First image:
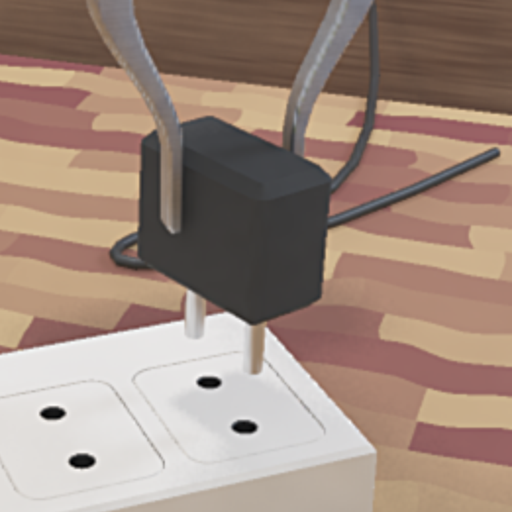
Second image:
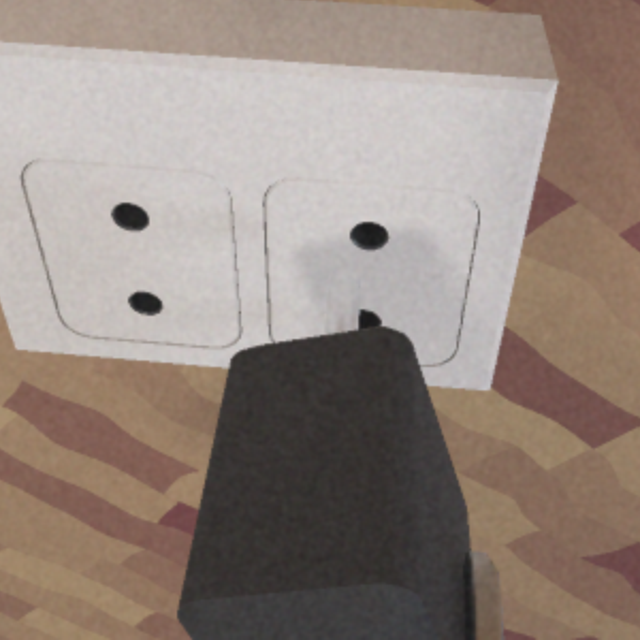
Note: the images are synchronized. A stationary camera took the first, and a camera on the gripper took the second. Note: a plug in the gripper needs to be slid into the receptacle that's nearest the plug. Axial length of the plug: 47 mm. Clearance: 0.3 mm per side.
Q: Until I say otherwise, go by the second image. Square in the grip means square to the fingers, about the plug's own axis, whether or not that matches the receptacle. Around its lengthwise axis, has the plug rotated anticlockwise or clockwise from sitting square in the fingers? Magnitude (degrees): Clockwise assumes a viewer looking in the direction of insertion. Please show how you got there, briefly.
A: Across its leading end, its midline runs from (347, 327) to (376, 323)
Square in the fingers, that would run from (347, 324) to (376, 326)
So it's rolled about 17° anticlockwise
=> 17° anticlockwise

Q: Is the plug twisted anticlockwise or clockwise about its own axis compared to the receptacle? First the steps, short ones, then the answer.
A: Across its leading end, its midline runs from (347, 327) to (376, 323)
Matched to the receptacle, that would run from (347, 324) to (376, 326)
So it's rolled about 17° anticlockwise
=> anticlockwise

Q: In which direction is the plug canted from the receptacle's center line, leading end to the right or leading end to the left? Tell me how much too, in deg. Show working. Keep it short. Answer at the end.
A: Leading end at (362, 325)
30 mm back along its center line: (354, 536)
If it were straight, that would be at (343, 538)
The difference has a component of 10.4 px to the right
At about 9.11 px/mm, that's 10.4 / 9.11 = 1.1 mm
Its back end leans asin(1.1 / 30) = 2° that way, so its leading end points to the left
=> 2° left

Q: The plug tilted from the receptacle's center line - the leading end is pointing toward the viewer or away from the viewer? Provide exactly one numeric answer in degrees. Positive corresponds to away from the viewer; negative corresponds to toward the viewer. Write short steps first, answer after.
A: If it were straight, the plug would be seen about 50° from end-on
It's seen about 48° from end-on
Its back end leans 50 - 48 = 2° toward the viewer, so its leading end points away from the viewer
=> 2

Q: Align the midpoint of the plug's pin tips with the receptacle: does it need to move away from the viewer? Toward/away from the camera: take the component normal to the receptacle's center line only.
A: yes

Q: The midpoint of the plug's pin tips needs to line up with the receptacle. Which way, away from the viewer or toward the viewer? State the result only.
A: away
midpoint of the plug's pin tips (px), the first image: (222, 353)
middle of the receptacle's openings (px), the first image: (226, 404)
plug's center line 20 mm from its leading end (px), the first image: (227, 269)
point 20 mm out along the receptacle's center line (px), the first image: (229, 323)
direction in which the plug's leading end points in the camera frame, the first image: [-0.03, 0.91, 0.41]
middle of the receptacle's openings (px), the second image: (366, 281)
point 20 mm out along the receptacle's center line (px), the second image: (357, 390)
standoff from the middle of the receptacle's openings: 11.1 mm
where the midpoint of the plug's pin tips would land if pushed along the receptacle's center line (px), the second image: (366, 269)
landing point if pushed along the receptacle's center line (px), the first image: (221, 398)

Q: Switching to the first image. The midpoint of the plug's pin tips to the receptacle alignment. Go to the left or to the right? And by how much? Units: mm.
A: 1.1 mm right

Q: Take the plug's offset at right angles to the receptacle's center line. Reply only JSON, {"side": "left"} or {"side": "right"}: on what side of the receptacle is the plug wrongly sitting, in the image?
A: {"side": "left"}
